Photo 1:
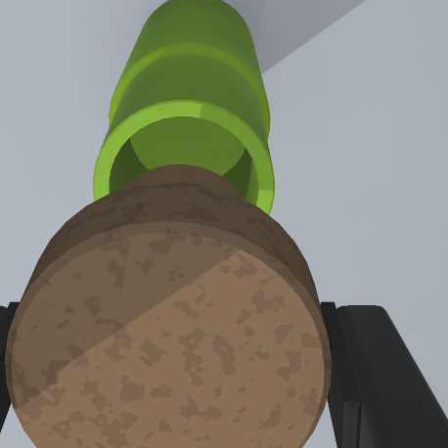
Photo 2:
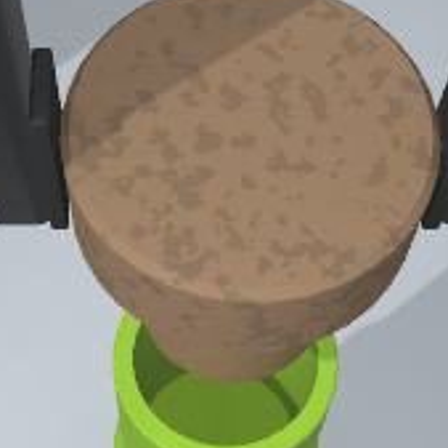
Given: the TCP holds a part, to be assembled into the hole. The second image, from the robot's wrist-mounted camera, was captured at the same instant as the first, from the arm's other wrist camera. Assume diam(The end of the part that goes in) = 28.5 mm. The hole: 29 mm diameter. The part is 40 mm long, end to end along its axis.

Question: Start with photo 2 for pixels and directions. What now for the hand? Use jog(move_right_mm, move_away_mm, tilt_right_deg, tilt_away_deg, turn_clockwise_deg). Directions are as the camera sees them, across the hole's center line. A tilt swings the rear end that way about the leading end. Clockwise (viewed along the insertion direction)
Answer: jog(0.0, 0.0, 0, 0, 0)
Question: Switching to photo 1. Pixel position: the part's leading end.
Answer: (179, 235)
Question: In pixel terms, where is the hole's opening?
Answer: (183, 188)
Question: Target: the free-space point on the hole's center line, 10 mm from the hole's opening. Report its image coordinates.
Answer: (182, 208)
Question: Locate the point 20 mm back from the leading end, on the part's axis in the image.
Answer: (174, 294)
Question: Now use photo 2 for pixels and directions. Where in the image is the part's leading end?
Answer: (232, 296)
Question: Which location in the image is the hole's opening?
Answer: (225, 357)
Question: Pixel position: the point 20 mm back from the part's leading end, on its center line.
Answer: (240, 222)
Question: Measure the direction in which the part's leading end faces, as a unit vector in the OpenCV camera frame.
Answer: [0.00, 0.38, 0.92]
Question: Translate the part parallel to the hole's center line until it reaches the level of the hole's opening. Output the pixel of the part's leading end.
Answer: (225, 357)
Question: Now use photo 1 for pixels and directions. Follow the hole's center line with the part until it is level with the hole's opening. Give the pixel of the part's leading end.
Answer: (183, 188)
